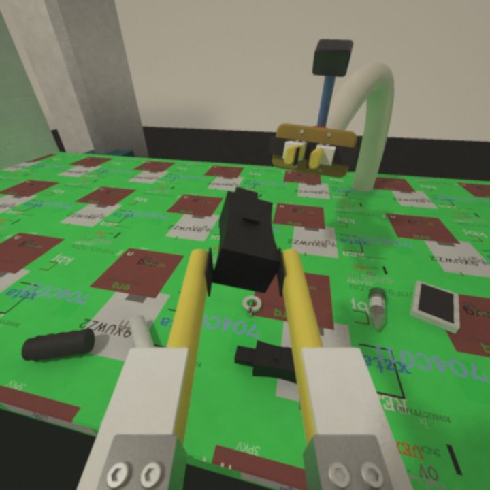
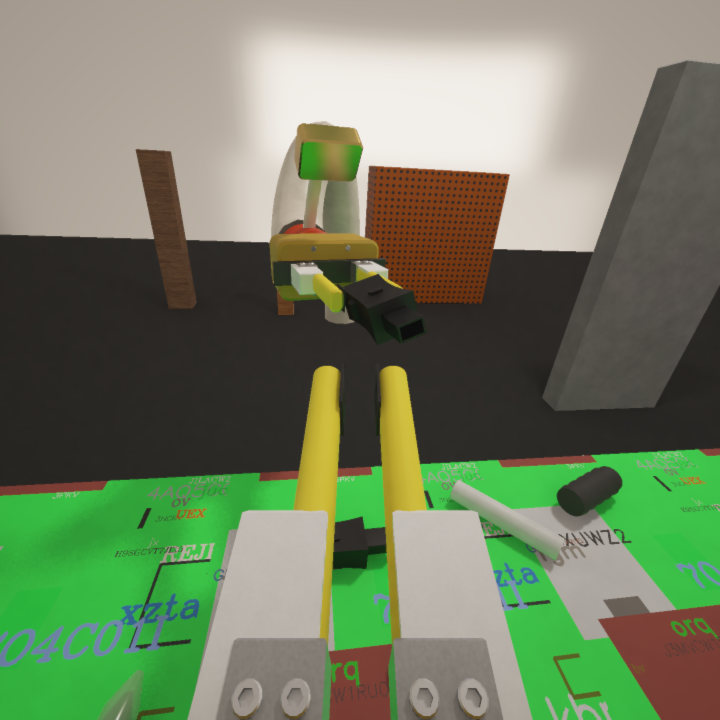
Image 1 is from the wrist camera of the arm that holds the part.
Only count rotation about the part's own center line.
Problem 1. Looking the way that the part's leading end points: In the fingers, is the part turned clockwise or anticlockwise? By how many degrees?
clockwise, 17 degrees
